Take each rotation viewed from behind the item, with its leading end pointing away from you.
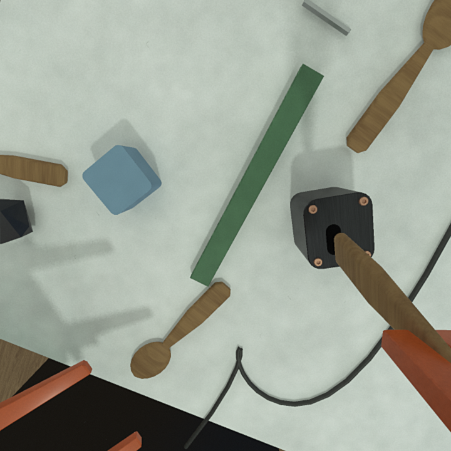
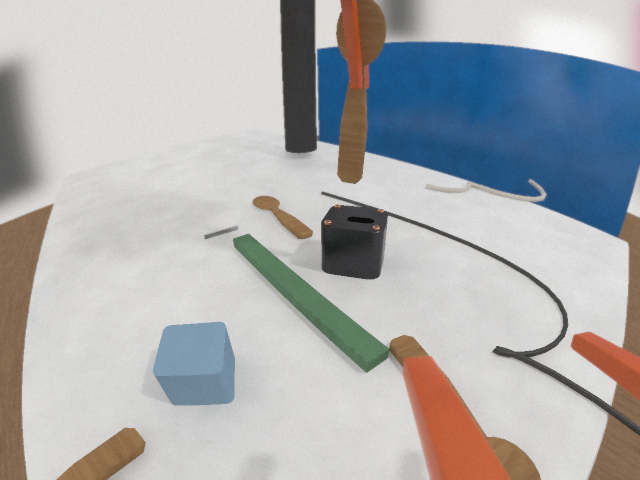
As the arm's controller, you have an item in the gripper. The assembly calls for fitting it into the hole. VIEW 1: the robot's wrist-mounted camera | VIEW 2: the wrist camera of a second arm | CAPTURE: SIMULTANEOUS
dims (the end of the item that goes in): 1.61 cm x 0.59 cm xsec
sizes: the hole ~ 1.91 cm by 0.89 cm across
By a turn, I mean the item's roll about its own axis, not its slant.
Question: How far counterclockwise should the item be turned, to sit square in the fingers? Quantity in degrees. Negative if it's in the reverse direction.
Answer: -11
